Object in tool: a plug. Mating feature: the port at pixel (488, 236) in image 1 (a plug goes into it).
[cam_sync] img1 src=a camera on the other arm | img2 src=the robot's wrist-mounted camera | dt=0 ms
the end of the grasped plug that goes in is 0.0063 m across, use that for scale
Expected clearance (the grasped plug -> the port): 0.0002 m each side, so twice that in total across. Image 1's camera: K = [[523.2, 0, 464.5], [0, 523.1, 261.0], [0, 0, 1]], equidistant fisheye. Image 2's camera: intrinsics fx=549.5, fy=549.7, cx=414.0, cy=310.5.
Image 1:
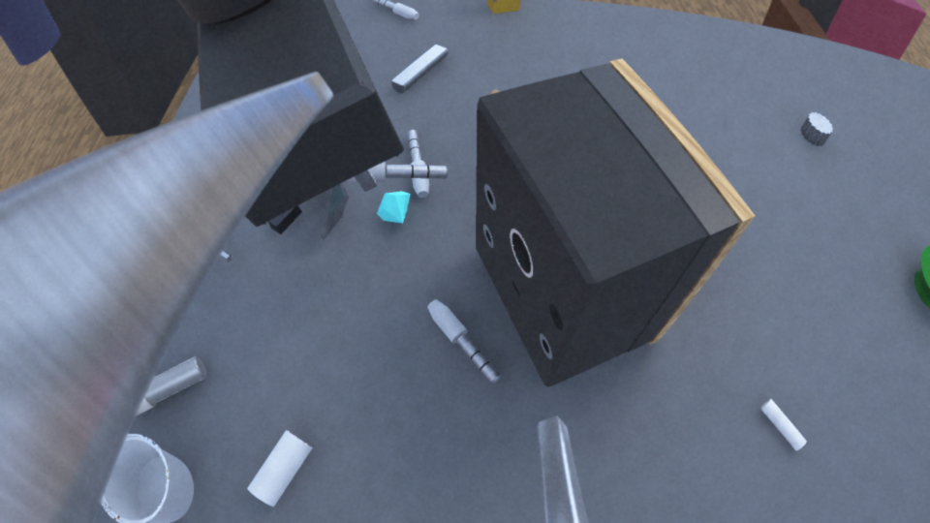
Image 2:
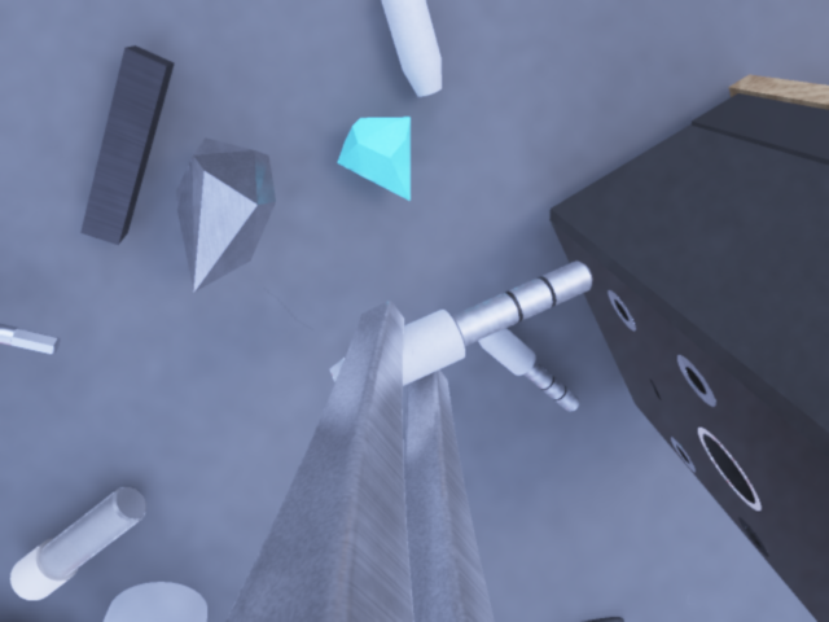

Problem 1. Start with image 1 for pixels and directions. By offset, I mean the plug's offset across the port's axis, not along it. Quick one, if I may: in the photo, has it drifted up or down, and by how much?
Up, 35 mm

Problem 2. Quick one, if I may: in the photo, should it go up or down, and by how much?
Down, 35 mm

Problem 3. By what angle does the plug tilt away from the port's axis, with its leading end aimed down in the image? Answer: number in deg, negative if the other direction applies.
+19

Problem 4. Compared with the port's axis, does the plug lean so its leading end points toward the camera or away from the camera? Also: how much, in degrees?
1° away

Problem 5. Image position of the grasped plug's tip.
(447, 172)

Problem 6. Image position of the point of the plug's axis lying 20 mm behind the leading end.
(405, 171)

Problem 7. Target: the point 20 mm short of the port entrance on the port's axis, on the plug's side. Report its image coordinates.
(450, 249)

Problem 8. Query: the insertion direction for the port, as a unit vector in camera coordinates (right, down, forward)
[0.92, -0.34, 0.19]

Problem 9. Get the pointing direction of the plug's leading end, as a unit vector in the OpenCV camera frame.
[0.97, -0.01, 0.23]

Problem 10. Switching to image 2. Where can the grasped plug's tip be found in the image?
(585, 274)

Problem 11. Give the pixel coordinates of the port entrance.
(621, 310)

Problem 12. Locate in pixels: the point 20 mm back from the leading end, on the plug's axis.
(498, 313)

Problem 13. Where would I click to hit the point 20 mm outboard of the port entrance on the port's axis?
(552, 349)

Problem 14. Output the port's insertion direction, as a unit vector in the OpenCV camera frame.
[0.85, -0.51, -0.11]

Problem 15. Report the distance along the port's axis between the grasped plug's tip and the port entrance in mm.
9 mm

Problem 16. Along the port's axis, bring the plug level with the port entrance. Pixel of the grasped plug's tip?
(626, 250)

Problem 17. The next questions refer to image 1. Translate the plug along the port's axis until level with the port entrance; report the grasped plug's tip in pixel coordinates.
(464, 166)

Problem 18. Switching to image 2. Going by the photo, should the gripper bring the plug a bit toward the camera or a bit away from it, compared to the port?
A bit away from the camera, 34 mm.
